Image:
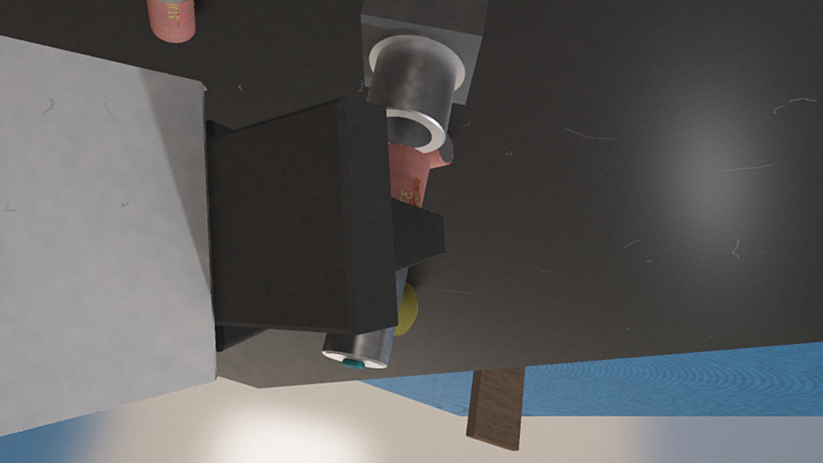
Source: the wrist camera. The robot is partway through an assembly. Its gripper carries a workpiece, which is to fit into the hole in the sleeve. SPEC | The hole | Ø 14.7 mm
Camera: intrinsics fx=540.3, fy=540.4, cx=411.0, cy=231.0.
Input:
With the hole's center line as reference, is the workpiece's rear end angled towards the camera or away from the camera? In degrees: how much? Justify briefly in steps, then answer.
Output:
If it were straight, the workpiece would be seen about 63° from end-on
It's seen about 62° from end-on
Its rear end leans 63 - 62 = 1° towards the camera, so its tip points away from the camera
=> Towards, 1 degree
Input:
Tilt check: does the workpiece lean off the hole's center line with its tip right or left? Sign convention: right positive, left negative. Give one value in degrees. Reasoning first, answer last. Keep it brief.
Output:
Tip at (402, 158)
50 mm back along its center line: (354, 361)
If it were straight, that would be at (358, 362)
The difference has a component of 4.8 px left
At about 4.67 px/mm, that's 4.8 / 4.67 = 1.0 mm
Its rear end leans asin(1.0 / 50) = 1° that way, so its tip points right
=> 1
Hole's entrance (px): (402, 133)
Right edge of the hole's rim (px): (431, 139)
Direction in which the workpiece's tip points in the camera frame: [0.20, -0.91, 0.35]
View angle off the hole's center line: 61 degrees
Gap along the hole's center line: 6.5 mm
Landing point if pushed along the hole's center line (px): (406, 135)
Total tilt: 2 degrees
